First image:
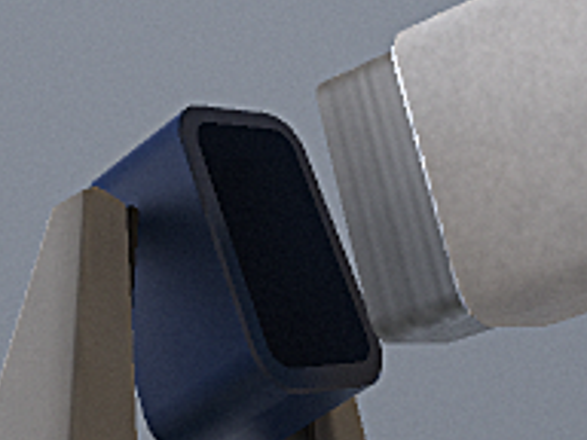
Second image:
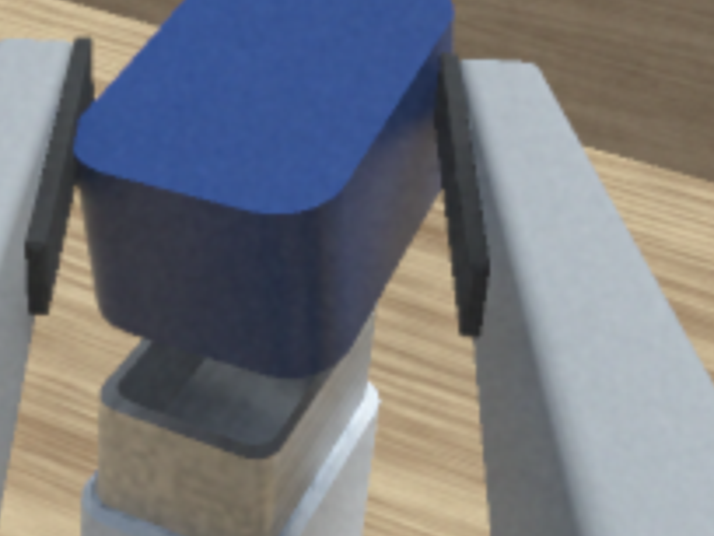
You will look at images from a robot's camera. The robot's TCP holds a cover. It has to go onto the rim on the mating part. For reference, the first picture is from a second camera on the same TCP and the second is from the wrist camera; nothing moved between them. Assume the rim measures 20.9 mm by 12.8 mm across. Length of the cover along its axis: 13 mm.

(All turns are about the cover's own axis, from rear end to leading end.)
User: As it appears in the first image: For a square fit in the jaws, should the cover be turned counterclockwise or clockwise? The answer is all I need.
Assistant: clockwise
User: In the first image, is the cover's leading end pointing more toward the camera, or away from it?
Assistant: toward
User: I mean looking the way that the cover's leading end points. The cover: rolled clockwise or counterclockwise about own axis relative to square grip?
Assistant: clockwise
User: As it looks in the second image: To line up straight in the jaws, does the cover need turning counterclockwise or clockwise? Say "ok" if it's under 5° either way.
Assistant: counterclockwise
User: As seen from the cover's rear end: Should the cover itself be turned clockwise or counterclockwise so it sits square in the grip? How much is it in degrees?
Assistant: counterclockwise, 23°
